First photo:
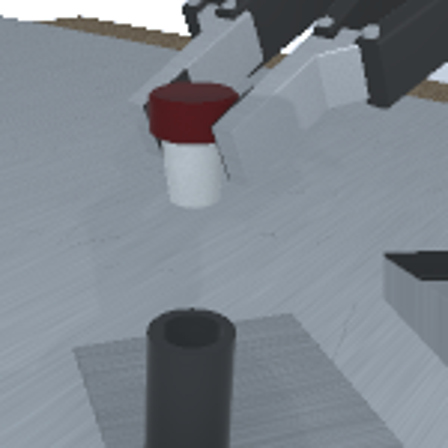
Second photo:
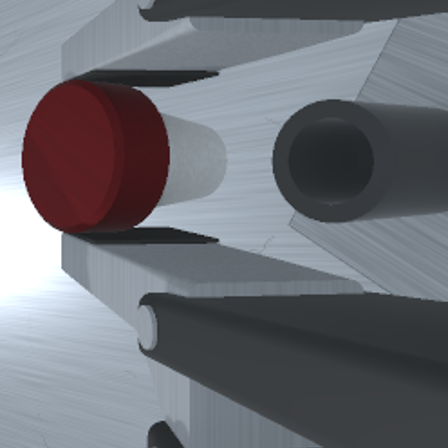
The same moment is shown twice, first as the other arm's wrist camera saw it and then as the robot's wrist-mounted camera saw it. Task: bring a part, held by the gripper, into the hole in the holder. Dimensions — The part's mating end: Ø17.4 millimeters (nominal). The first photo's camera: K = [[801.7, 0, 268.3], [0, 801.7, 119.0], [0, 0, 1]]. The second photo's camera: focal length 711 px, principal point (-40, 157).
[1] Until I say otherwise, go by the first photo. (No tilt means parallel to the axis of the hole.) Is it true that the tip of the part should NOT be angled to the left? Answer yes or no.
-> no

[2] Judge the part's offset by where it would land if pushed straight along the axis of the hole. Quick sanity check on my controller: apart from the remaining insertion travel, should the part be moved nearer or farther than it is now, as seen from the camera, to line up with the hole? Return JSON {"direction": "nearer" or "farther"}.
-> {"direction": "farther"}

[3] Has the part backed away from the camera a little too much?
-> No

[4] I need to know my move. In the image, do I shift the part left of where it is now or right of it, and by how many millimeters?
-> Right of it, 0.9 mm

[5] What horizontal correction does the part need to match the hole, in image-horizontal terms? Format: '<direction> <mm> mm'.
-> right 0.9 mm
